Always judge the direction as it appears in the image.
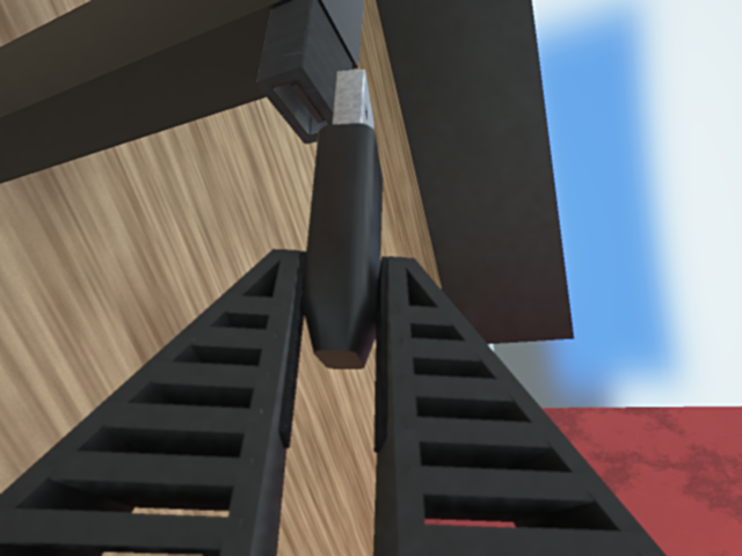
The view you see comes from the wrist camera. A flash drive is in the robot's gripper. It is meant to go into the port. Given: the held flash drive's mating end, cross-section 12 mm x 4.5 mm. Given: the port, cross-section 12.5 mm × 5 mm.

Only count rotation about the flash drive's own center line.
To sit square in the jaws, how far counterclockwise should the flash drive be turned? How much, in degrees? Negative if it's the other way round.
-12
